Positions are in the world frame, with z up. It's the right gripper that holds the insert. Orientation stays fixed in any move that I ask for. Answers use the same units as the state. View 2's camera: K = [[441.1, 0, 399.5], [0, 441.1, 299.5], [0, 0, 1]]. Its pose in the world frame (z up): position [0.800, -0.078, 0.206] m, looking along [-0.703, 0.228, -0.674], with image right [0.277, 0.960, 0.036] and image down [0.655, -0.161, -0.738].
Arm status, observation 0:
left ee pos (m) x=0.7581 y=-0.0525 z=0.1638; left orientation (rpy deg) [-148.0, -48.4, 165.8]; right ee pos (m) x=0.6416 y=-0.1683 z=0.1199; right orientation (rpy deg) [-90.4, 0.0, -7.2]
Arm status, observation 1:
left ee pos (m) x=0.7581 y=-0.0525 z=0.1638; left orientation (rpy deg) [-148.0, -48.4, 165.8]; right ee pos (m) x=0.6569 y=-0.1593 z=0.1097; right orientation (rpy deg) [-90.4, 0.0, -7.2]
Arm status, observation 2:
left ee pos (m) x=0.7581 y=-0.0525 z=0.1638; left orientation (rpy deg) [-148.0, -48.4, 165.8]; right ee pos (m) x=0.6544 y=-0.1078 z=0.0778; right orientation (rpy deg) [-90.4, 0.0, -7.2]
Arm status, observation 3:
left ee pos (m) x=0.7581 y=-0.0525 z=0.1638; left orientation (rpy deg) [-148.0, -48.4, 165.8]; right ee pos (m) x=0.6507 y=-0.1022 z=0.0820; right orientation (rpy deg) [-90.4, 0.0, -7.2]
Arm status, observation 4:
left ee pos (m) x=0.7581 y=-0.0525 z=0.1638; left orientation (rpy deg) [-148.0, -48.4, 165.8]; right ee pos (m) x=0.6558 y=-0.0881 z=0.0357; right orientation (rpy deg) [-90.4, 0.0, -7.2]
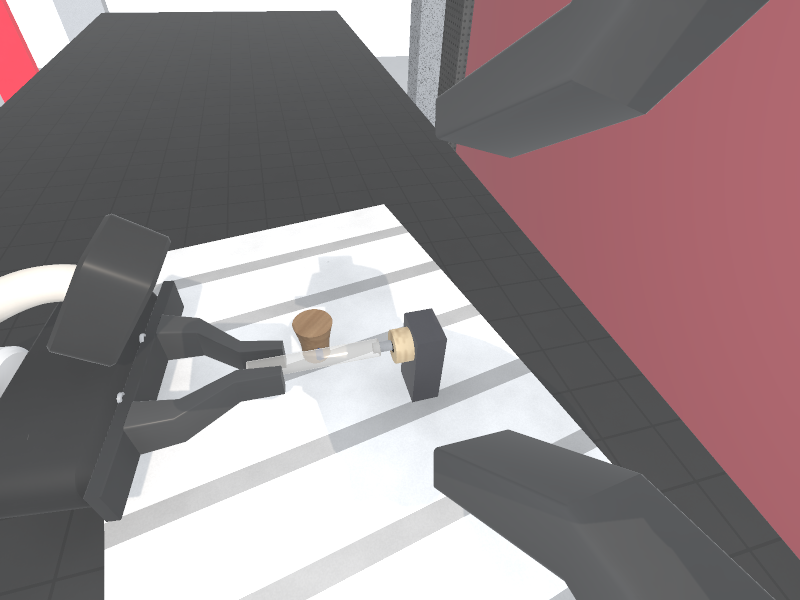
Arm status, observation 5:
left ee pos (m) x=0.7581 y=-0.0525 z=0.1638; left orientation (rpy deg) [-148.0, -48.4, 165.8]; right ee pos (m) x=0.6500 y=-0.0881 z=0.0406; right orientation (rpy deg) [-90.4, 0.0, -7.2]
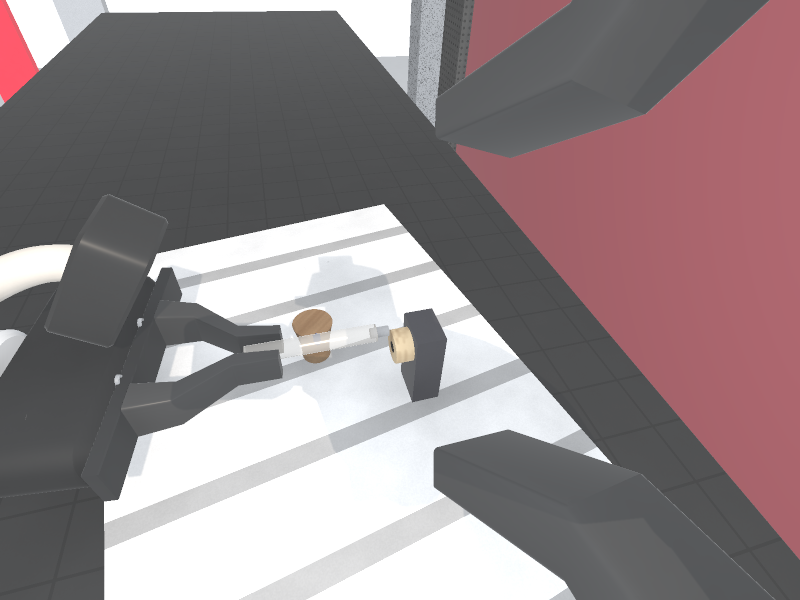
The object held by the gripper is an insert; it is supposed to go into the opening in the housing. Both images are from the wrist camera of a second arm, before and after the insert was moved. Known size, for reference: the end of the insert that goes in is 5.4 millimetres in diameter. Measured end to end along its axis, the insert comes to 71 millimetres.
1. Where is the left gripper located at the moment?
x=0.7581 y=-0.0525 z=0.1638
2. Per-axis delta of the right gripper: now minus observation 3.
x=-0.0007 y=0.0141 z=-0.0414
